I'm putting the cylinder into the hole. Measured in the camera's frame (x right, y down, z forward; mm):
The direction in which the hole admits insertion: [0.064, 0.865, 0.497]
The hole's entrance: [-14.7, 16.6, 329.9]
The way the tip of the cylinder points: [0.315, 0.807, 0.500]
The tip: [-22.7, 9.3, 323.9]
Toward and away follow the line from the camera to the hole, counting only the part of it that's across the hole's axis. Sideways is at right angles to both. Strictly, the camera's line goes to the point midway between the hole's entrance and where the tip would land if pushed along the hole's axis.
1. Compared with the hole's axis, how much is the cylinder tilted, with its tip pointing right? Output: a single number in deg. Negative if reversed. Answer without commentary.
15
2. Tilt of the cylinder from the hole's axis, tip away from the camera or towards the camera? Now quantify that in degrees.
0°
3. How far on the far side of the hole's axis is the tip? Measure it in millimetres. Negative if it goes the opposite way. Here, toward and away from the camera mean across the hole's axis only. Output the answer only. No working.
-0.8
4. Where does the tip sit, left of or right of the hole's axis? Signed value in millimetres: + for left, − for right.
7.5
